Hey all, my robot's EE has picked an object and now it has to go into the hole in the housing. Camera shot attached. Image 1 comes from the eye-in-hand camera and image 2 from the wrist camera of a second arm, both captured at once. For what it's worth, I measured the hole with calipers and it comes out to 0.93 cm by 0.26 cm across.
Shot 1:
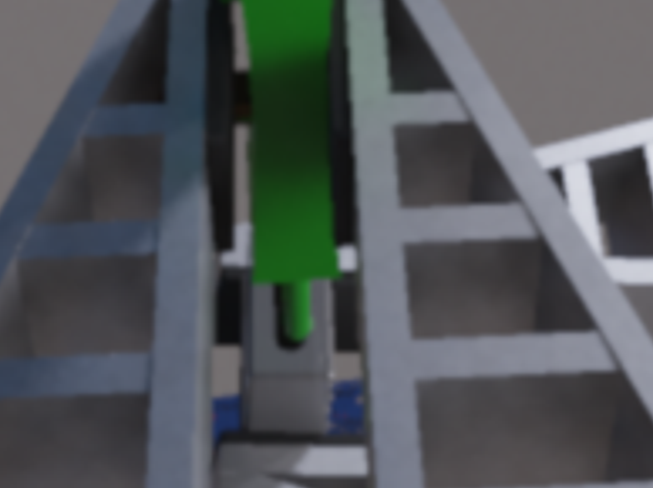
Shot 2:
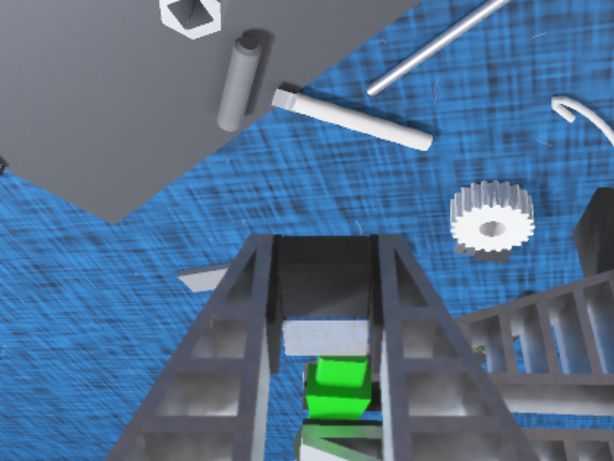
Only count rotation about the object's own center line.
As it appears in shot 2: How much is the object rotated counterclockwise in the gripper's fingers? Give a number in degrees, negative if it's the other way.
-2

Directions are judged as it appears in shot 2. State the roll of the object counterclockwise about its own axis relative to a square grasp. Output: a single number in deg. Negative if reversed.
-2
